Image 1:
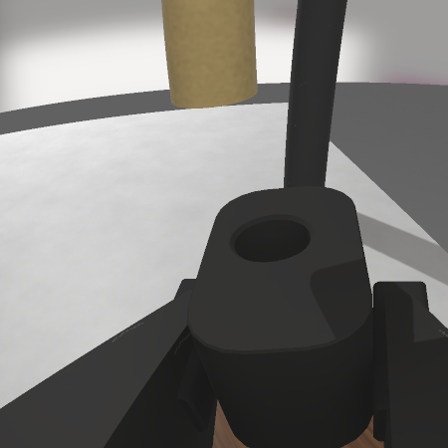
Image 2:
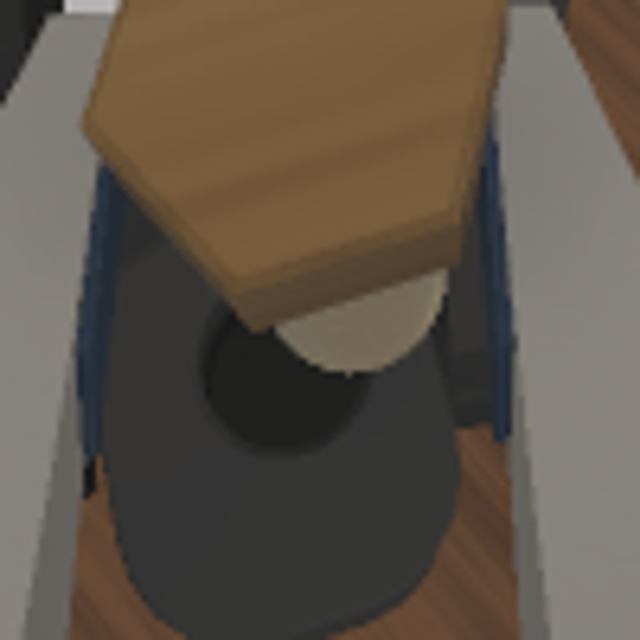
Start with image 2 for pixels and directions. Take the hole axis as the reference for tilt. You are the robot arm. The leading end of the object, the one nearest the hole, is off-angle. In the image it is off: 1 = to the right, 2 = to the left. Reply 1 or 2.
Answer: 1
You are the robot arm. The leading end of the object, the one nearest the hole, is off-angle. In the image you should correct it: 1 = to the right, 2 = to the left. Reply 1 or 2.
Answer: 2
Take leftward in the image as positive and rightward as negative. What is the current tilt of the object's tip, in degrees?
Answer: -3°
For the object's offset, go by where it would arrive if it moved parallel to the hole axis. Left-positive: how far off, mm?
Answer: -5 mm
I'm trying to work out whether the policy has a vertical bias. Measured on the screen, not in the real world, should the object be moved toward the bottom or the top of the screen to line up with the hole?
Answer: Bottom
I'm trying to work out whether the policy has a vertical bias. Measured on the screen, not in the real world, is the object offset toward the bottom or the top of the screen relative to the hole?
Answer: Top
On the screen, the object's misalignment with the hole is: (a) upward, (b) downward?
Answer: (a) upward
